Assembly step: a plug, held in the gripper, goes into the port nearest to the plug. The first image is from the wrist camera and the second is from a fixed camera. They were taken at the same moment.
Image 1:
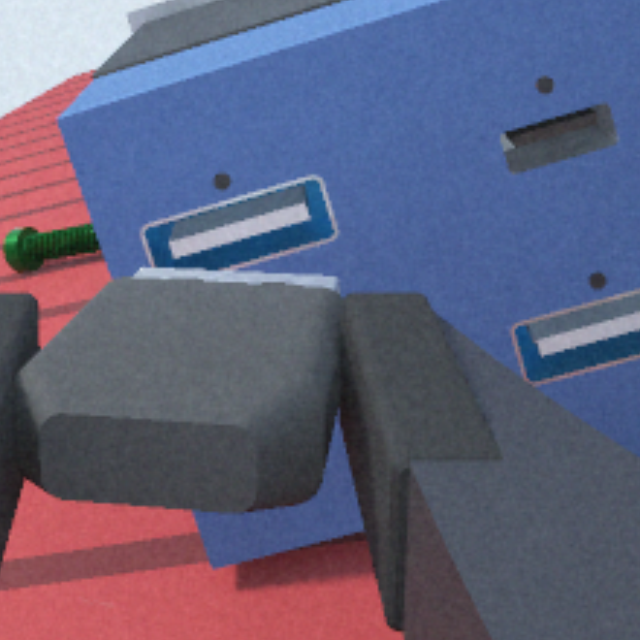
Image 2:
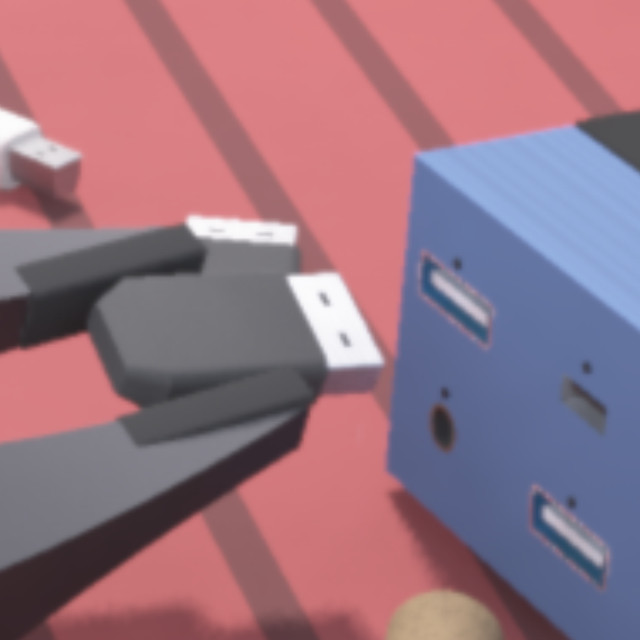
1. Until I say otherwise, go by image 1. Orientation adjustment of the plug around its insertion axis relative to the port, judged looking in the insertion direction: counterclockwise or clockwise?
counterclockwise
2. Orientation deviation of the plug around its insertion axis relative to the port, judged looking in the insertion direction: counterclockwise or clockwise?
clockwise
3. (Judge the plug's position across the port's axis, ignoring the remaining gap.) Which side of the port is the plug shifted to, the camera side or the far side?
The far side, 2 mm.
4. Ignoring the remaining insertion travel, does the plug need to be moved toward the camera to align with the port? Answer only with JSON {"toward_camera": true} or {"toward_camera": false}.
{"toward_camera": true}
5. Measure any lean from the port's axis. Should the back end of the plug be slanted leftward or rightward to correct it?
It should be slanted rightward.
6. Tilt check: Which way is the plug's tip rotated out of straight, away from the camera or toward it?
The tip is rotated 2° away from the camera.
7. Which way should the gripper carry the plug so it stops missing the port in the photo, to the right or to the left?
It should carry it to the left.
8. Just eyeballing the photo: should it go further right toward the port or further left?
It should go further left.
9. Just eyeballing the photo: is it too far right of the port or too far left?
It's too far right.
